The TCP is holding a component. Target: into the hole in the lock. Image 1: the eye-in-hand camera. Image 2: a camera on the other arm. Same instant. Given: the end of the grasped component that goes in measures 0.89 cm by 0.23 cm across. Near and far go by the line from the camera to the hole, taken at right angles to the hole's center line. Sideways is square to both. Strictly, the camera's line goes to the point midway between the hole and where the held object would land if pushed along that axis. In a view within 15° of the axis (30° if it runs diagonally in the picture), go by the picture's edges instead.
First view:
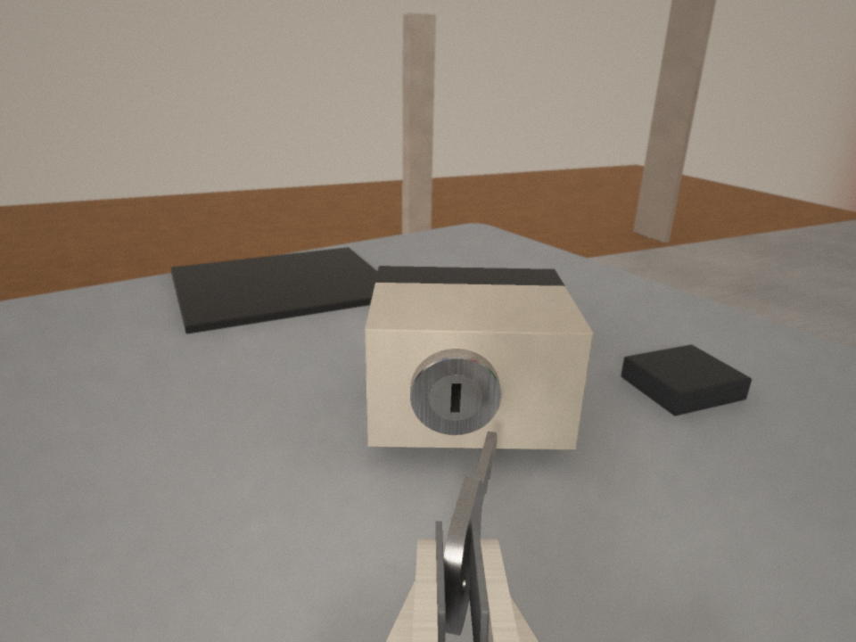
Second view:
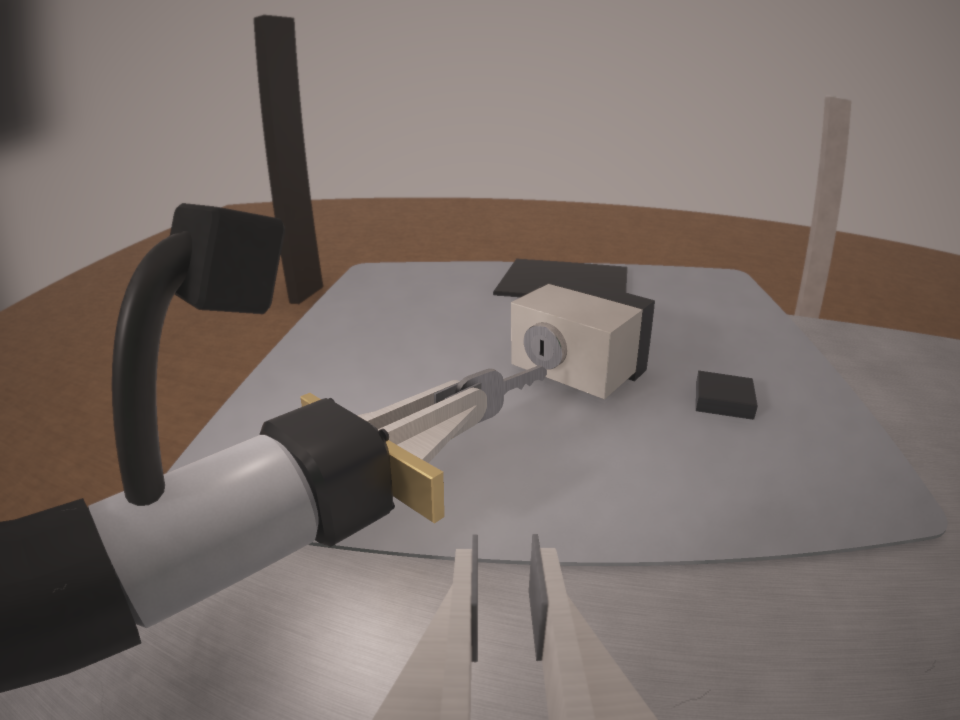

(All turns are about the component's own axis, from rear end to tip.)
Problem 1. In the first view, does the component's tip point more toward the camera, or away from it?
Away
